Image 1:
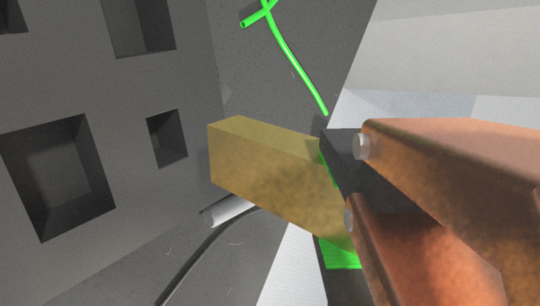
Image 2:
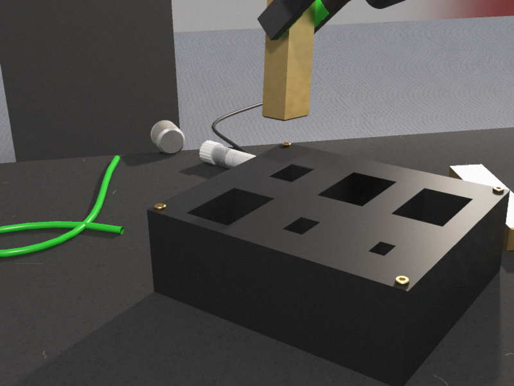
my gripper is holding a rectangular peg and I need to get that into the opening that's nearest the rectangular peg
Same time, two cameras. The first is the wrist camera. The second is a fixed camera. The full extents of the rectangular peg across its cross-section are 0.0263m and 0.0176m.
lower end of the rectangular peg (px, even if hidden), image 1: (223,147)
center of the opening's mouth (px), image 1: (168,138)
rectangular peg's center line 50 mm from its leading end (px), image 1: (320,186)
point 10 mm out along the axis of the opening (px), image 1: (180,141)
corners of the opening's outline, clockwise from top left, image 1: (145,118), (178,108), (188,156), (159,169)
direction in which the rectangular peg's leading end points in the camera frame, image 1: [-0.75, -0.27, 0.60]
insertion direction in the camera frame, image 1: [-0.74, -0.17, 0.65]
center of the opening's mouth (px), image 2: (291,172)
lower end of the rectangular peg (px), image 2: (285,116)
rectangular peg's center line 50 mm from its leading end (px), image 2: (289,36)
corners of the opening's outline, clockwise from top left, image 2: (268,176), (291,163), (313,169), (291,181)
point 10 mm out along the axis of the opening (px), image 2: (291,158)
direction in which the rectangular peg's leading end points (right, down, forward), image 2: [-0.04, 0.95, 0.30]
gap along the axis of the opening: 37.1 mm
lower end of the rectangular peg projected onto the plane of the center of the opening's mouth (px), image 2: (285,171)
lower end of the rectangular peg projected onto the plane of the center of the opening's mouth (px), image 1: (176,135)

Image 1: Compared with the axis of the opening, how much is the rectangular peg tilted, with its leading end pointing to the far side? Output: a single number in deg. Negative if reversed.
-4

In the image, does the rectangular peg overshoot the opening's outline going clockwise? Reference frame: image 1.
Yes.

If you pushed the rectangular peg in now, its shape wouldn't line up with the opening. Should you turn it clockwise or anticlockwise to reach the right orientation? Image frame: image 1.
Turn it anticlockwise.

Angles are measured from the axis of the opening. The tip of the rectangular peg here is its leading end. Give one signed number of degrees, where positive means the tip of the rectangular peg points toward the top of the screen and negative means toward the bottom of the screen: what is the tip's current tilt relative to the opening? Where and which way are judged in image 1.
5

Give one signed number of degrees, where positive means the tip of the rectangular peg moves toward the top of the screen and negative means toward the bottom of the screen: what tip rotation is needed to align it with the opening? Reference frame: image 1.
-5

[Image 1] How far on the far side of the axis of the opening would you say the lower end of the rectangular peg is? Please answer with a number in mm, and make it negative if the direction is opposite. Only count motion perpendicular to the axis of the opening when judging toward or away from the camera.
3.6

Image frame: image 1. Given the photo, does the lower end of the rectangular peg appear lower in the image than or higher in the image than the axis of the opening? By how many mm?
higher, 2.2 mm

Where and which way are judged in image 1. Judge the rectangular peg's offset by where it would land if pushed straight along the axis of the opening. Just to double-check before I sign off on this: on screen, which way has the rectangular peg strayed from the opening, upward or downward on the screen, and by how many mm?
Upward, 2.2 mm

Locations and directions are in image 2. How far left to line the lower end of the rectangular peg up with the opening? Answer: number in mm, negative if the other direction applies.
-3.5

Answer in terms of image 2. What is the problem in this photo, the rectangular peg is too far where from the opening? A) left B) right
A
